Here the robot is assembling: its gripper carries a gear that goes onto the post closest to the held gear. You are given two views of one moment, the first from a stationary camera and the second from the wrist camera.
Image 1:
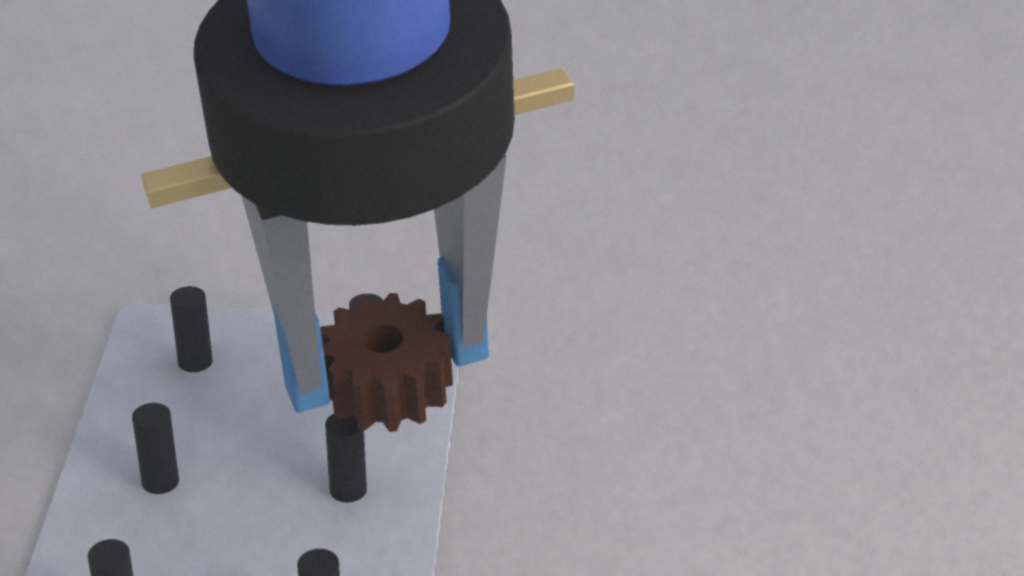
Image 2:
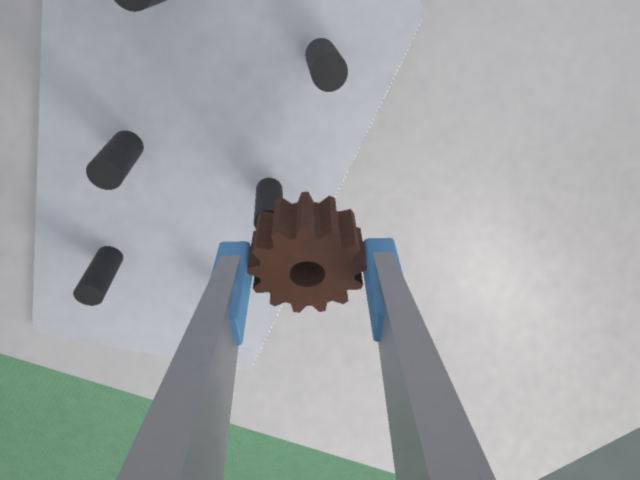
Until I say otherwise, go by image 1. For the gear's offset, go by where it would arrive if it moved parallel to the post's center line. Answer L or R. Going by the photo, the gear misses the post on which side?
R
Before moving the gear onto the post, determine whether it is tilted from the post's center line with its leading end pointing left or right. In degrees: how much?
Right, 3°
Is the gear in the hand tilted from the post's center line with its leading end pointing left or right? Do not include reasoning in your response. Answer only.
Right
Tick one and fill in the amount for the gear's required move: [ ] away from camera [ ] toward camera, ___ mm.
Toward camera, 3.8 mm
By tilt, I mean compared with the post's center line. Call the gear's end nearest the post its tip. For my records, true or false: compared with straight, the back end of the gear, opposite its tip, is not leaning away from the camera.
True
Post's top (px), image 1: [344, 423]
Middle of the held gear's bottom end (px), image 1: [387, 384]
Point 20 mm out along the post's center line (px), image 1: [341, 371]
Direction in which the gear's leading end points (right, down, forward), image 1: [0.03, 0.73, 0.68]
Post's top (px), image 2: [268, 222]
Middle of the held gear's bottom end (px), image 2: [307, 236]
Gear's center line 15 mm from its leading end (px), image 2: [307, 266]
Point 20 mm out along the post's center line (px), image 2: [268, 255]
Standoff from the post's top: 11.1 mm
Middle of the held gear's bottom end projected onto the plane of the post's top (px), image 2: [305, 220]
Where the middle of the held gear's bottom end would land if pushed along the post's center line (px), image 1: [388, 412]
